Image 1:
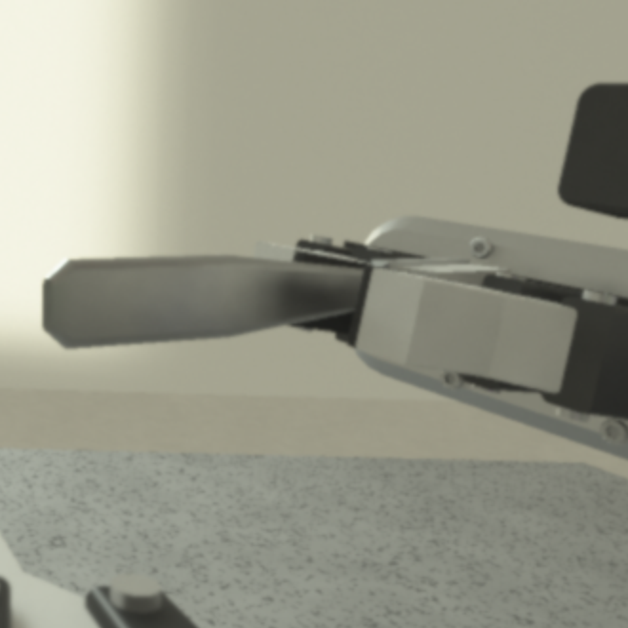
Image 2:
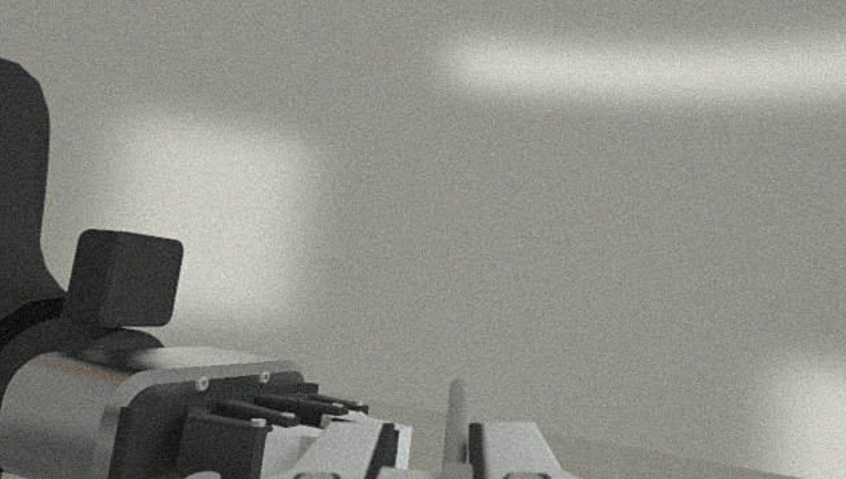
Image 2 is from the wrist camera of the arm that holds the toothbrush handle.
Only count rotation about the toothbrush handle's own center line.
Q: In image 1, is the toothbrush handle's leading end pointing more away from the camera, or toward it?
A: Toward

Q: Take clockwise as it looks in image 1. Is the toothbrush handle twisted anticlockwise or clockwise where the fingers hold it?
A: Anticlockwise

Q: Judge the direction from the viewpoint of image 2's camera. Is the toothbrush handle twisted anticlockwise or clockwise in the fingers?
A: Clockwise

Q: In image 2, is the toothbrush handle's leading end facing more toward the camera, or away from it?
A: Away
